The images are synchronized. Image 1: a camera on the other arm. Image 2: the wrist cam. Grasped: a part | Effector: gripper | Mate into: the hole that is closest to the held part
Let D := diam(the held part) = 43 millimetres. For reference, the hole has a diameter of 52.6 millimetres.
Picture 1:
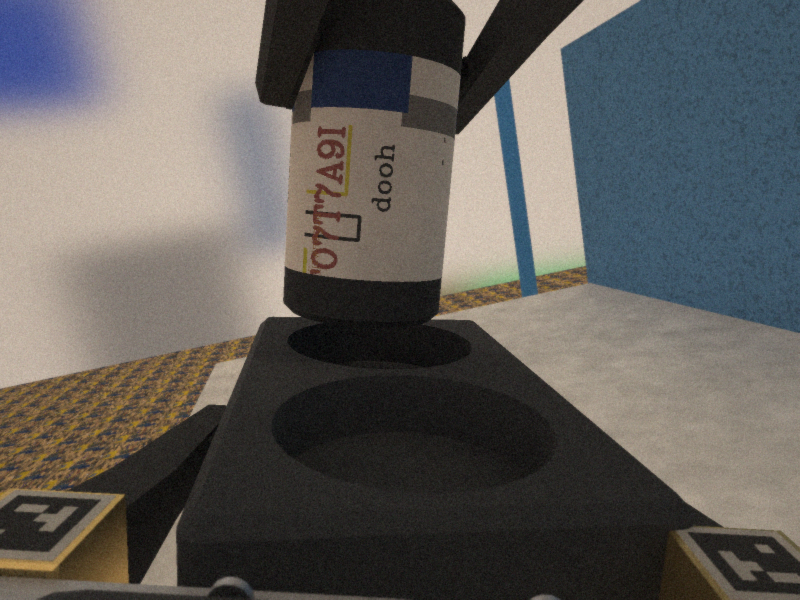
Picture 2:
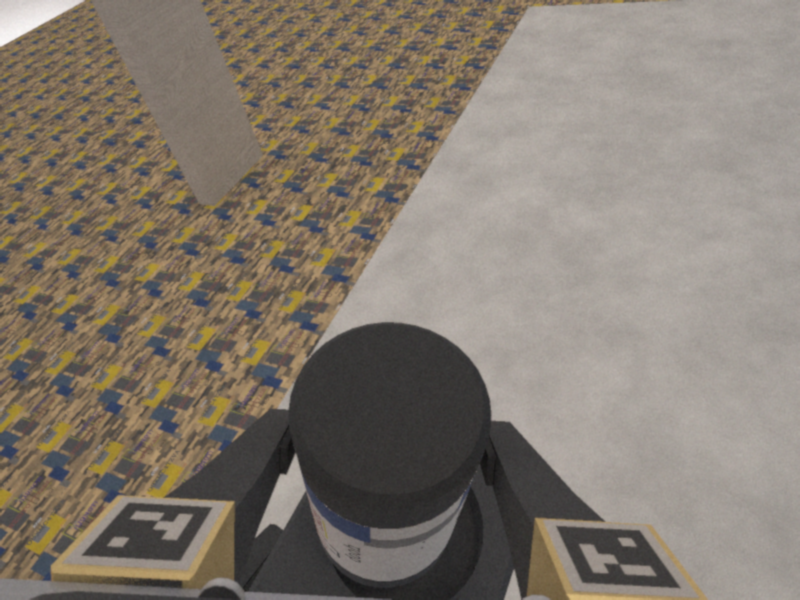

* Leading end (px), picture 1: (361,311)
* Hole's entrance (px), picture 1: (380,340)
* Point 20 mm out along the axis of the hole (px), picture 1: (383,271)
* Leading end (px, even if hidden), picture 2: (384,514)
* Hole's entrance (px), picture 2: (404,524)
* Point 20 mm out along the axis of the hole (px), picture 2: (405,505)
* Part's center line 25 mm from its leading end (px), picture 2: (385,488)
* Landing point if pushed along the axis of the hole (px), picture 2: (384,523)
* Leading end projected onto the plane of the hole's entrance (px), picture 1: (359,342)
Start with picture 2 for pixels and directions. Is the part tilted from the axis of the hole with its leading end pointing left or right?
Left
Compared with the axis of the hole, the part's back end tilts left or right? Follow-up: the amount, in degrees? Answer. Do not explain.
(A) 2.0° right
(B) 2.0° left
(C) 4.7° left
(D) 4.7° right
A
